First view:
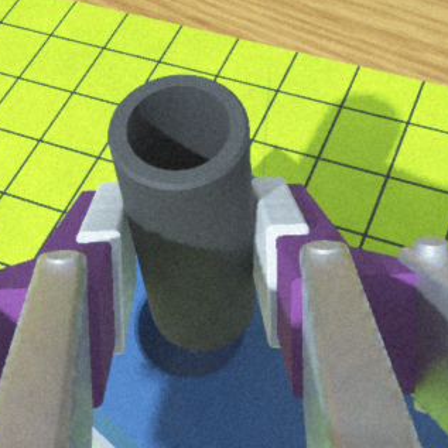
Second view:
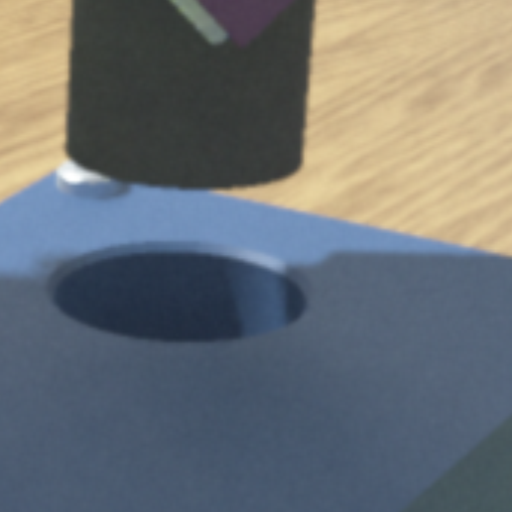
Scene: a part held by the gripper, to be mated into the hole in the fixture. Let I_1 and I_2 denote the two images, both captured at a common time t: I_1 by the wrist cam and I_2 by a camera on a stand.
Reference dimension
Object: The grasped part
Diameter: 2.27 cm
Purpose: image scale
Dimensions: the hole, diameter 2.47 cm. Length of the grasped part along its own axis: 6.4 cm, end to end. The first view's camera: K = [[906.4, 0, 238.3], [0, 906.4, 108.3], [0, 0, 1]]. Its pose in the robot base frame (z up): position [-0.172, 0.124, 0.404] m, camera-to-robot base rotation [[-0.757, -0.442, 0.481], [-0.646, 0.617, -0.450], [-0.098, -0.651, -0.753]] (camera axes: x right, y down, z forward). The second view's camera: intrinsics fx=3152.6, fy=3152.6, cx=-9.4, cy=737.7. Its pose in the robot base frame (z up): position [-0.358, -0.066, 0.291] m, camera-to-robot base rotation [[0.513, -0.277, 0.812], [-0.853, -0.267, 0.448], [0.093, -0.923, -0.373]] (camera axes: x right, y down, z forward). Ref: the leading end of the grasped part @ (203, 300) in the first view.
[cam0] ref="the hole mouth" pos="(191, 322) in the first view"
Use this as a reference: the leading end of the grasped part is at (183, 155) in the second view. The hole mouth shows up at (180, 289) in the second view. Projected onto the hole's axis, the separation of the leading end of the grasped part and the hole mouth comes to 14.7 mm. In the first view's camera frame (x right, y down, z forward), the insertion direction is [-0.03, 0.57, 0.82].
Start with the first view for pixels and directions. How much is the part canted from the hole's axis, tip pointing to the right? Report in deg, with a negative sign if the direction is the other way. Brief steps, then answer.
Tip at (203, 300)
50 mm back along its center line: (185, 174)
If it were straight, that would be at (201, 184)
The difference has a component of 16.4 px to the left
At about 5.89 px/mm, that's 16.4 / 5.89 = 2.8 mm
Its tail end leans asin(2.8 / 50) = 3° that way, so its tip points to the right
Final answer: 3
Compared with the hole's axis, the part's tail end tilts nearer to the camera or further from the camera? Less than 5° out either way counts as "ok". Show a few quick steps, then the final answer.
Tip at (203, 300)
50 mm back along its center line: (185, 174)
If it were straight, that would be at (201, 184)
The difference has a component of 10.3 px further from the camera
At about 5.09 px/mm, that's 10.3 / 5.09 = 2.0 mm
Its tail end leans asin(2.0 / 50) = 2° that way, so its tip points nearer to the camera
Final answer: ok
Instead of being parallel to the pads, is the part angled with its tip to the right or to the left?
Right
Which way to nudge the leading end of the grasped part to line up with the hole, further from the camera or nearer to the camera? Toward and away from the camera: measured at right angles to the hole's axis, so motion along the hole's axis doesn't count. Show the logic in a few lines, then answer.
The first view: tip at (203, 300), hole at (191, 322)
The second view: tip at (183, 155), hole at (180, 289)
Let g be the gap along the axis, d the offset away from the first view's camera, and s the offset to the right in the first view
s ≈ 2.7 mm
In the first view it looks 4.5 mm out along the axis: 0.37 g + 0.93 d - 0.02 s = 4.5
In the second view it looks 12.6 mm out along the axis: 0.93 g + 0.1 d - 0.36 s = 12.6
Solving: g = 14.7 mm, d = -0.9 mm
Final answer: Further
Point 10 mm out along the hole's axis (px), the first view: (190, 305)
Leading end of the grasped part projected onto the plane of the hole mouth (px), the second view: (177, 300)
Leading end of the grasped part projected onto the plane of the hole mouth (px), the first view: (203, 326)
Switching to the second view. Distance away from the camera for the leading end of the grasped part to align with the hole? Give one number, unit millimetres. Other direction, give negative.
2.8
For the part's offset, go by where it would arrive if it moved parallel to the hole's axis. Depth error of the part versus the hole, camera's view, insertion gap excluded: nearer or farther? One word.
nearer
